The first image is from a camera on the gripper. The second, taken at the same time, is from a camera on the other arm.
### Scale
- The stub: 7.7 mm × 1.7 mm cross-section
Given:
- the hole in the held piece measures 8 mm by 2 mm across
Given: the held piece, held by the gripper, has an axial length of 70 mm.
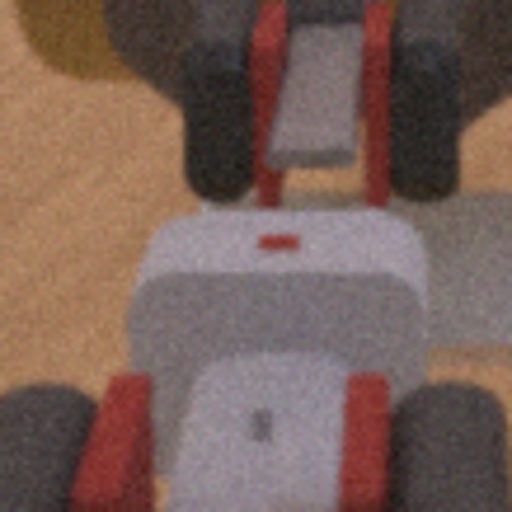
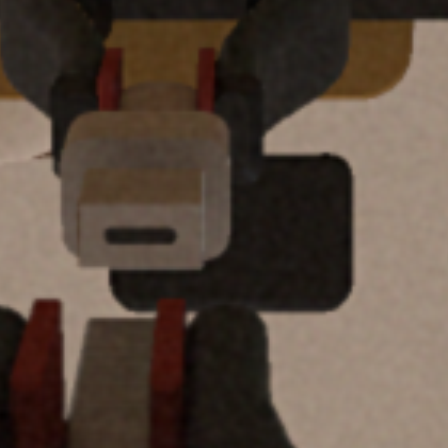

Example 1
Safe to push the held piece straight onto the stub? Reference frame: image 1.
Yes. It's lined up and straight, so guide it straight on.
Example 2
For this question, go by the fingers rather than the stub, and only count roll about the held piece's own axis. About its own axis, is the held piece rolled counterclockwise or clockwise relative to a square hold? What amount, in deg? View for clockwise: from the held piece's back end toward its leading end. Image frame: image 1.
0 deg
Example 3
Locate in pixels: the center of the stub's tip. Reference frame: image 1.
(310, 159)
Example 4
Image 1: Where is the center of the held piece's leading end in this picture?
(296, 259)
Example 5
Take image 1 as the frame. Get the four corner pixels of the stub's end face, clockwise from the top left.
(265, 149), (356, 149), (356, 169), (265, 169)
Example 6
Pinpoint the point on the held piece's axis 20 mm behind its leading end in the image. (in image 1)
(283, 342)
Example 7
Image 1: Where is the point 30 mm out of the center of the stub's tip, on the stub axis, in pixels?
(295, 261)
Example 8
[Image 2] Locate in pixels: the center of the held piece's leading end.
(140, 235)
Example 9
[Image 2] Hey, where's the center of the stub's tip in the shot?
(126, 325)
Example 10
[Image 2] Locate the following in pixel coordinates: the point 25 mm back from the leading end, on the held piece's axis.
(148, 176)
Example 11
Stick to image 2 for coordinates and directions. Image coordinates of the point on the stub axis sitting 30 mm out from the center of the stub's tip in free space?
(140, 234)
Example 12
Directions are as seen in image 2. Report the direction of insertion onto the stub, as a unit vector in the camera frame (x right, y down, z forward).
[0.00, 0.38, -0.92]
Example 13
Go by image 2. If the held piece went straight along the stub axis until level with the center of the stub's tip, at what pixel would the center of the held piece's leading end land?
(127, 325)
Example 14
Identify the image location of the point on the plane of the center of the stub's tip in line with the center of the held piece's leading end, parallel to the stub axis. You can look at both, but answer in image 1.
(311, 159)
